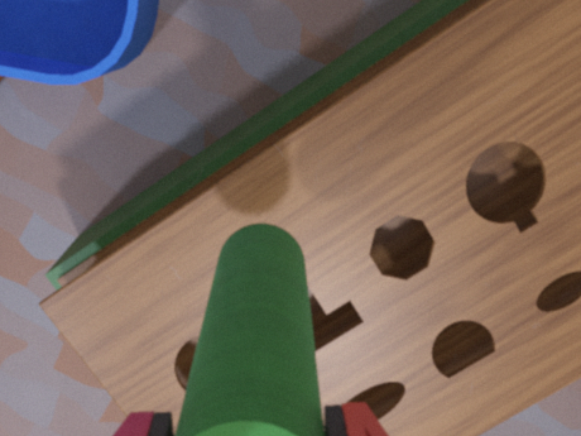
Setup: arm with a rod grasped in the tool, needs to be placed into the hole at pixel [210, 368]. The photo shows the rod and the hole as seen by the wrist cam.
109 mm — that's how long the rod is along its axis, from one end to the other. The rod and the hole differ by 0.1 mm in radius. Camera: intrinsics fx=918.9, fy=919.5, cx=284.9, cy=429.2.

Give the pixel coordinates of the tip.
[261, 267]
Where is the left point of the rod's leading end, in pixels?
[217, 261]
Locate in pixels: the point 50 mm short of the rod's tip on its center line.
[257, 337]
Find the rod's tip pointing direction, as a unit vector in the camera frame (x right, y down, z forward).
[-0.01, -0.41, 0.91]
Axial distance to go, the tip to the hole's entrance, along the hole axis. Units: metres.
0.038 m
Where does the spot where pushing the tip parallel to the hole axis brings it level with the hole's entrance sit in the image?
[262, 230]
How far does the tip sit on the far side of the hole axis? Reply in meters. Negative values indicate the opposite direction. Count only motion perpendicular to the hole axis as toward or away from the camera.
-0.040
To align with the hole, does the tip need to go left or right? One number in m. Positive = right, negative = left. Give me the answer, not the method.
-0.010
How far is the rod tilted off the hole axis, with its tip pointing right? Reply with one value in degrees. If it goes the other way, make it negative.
+1
